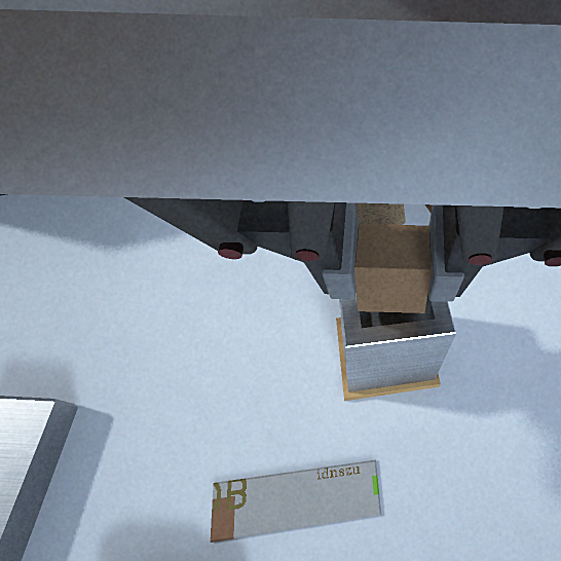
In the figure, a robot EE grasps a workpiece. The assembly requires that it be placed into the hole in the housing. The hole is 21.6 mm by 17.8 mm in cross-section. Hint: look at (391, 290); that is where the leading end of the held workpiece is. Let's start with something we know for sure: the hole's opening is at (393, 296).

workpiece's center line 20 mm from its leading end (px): (393, 246)
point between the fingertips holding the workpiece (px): (392, 264)
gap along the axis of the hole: 2.1 mm
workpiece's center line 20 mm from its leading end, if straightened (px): (396, 251)
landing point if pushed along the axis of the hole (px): (391, 294)
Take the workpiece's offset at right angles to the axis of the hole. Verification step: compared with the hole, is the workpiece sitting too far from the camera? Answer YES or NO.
YES
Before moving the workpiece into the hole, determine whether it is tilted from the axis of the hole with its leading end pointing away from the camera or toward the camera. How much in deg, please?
toward, 5 deg
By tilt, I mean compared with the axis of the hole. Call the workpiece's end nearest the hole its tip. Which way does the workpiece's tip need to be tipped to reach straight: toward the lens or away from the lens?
Away from the lens, by 5°.
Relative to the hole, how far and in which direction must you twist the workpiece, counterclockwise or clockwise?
Twist it 11° counterclockwise.
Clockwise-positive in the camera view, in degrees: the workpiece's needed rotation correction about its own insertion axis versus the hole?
-11°
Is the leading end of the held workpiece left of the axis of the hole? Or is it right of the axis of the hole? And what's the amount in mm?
left, 0.9 mm
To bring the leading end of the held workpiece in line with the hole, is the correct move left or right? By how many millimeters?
right, 0.9 mm
